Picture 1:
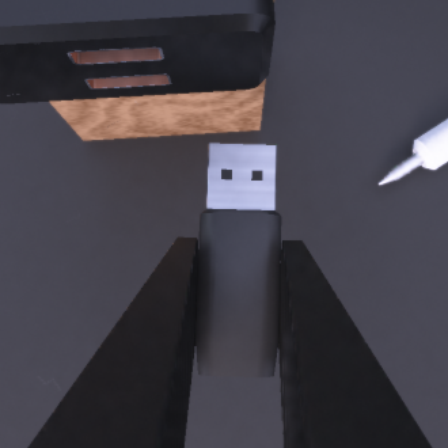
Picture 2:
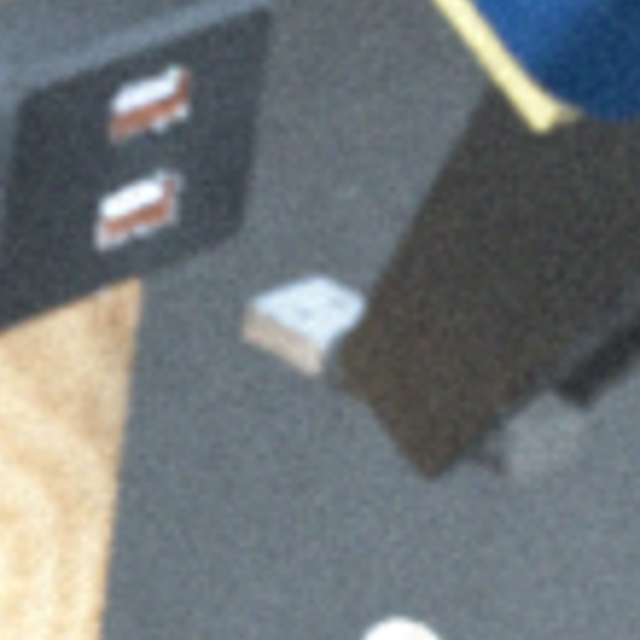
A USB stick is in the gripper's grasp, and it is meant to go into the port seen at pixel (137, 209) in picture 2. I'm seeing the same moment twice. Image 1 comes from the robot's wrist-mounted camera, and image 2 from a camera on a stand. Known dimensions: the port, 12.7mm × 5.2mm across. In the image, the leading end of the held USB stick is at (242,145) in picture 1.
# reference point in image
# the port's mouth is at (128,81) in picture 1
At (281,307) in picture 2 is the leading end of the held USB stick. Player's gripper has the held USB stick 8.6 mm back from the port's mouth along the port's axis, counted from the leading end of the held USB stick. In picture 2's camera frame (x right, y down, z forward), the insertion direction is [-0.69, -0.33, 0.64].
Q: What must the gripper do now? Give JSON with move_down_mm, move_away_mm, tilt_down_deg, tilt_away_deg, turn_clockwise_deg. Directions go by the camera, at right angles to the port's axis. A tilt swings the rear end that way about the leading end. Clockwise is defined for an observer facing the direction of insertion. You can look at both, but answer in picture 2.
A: {"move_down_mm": -3.8, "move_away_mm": -22.7, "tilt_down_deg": -4, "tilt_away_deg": 4, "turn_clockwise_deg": 0}
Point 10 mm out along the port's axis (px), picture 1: (130,141)
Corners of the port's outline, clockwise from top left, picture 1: (86,79), (166,74), (169,84), (92,88)
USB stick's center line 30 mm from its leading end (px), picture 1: (237,317)
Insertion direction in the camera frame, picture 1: [-0.07, -0.97, 0.21]
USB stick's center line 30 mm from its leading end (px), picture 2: (480,410)
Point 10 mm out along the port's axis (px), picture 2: (207,239)
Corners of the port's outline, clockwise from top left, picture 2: (104,202), (175,174), (170,216), (99,245)
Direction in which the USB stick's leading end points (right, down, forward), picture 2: [-0.62, -0.37, 0.69]
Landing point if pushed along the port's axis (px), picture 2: (222,281)
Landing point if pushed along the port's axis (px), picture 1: (239,98)
